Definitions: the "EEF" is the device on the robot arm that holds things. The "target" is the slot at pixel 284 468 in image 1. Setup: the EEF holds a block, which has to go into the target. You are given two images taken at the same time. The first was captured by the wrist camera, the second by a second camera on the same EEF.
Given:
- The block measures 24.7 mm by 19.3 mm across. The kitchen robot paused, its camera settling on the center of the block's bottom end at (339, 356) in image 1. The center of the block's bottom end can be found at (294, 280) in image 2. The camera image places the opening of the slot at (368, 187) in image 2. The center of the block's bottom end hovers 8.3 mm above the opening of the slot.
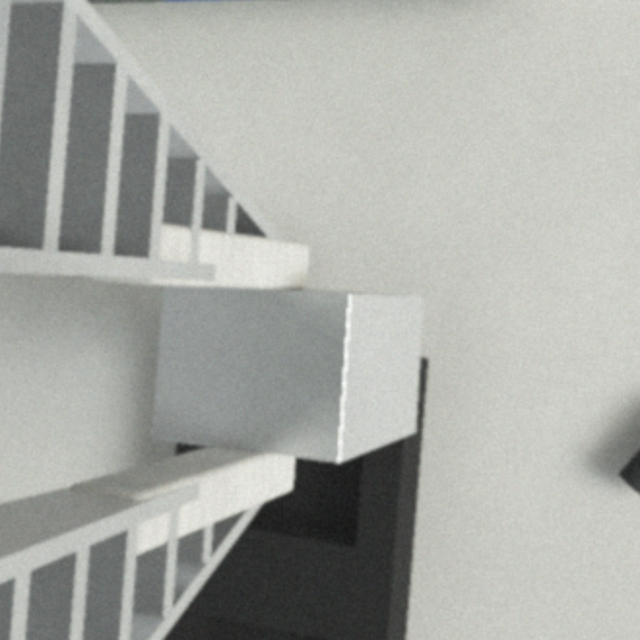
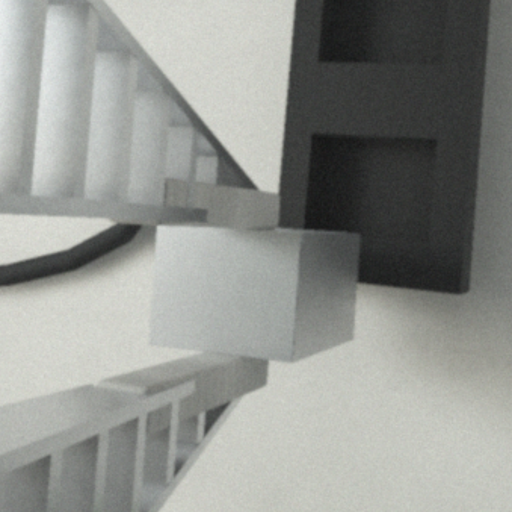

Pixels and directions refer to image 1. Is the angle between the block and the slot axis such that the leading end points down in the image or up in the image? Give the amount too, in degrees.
0°
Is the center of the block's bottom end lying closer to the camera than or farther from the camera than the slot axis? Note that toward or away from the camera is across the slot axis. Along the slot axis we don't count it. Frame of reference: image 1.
closer
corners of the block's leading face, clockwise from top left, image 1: (267, 285), (424, 296), (415, 432), (258, 414)
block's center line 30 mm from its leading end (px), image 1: (251, 368)
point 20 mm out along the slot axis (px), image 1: (227, 489)
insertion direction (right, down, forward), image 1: [0.33, 0.08, 0.94]
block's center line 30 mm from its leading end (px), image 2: (225, 289)
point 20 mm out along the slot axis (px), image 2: (336, 180)
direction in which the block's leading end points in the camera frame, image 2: [0.33, 0.08, 0.94]
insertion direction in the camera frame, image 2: [0.33, 0.08, 0.94]
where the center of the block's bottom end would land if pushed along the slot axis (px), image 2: (309, 278)
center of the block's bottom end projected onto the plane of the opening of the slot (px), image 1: (358, 354)
